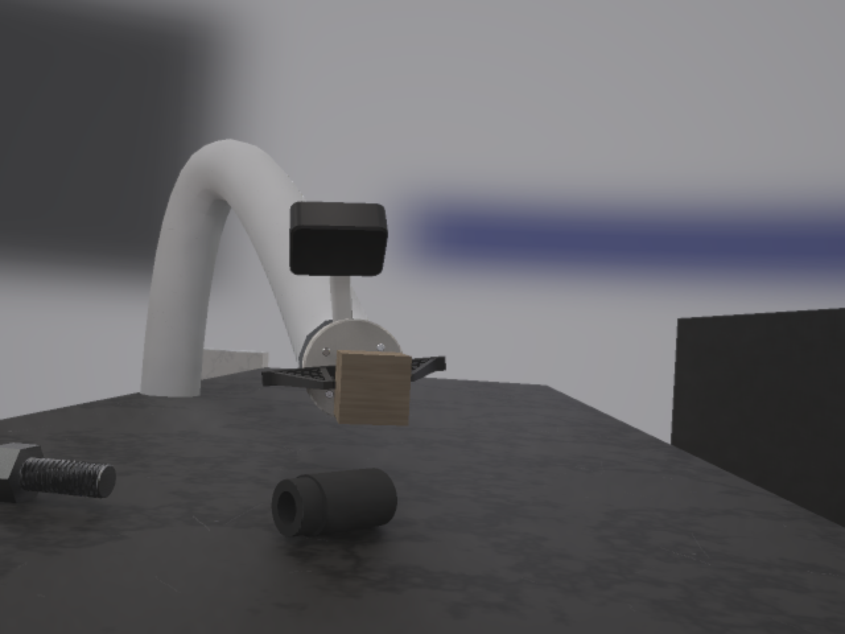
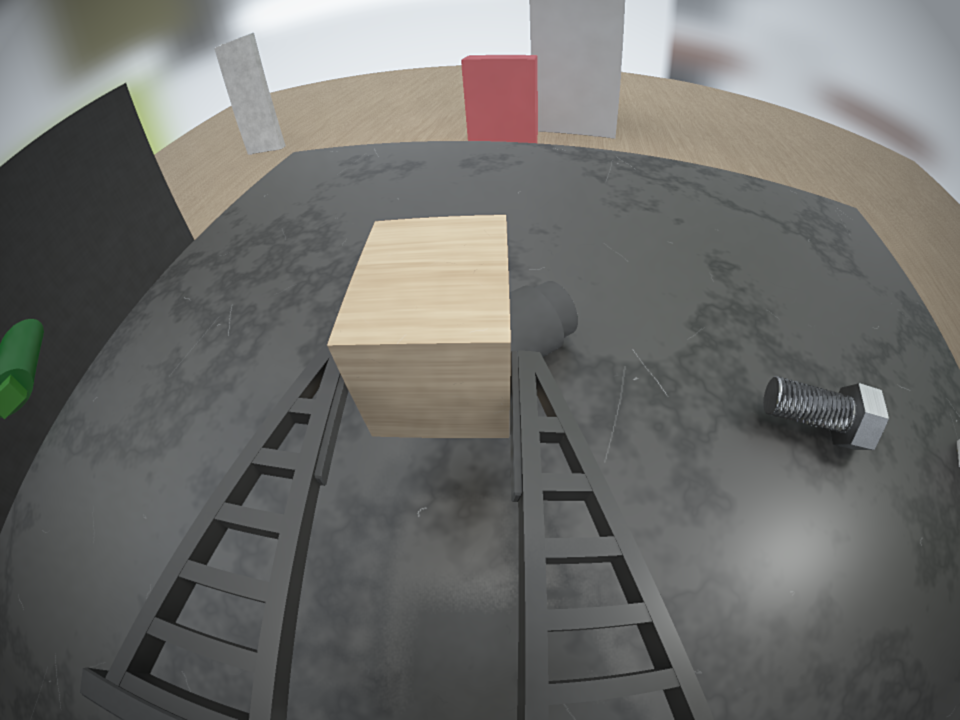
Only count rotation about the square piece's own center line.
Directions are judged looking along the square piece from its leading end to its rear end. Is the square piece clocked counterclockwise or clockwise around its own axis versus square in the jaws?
Clockwise
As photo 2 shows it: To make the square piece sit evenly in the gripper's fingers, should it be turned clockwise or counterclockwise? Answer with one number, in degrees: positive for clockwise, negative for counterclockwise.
7.2
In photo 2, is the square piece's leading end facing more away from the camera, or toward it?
Away
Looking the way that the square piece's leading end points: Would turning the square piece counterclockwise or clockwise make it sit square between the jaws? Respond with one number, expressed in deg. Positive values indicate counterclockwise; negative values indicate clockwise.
-7.2
